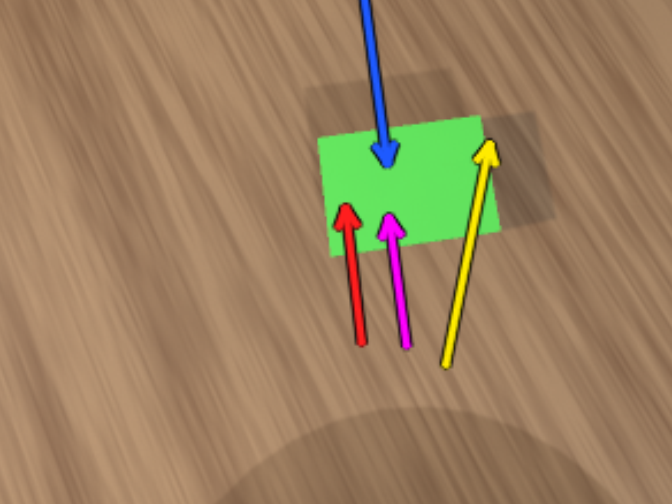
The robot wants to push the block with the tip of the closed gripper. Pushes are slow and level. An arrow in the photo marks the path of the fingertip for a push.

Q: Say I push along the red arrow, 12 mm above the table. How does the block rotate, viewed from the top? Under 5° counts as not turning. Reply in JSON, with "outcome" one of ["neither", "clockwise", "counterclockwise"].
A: {"outcome": "clockwise"}

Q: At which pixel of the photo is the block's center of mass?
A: (407, 187)

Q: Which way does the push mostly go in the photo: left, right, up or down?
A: up

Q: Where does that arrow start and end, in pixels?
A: From (361, 342) to (345, 207)
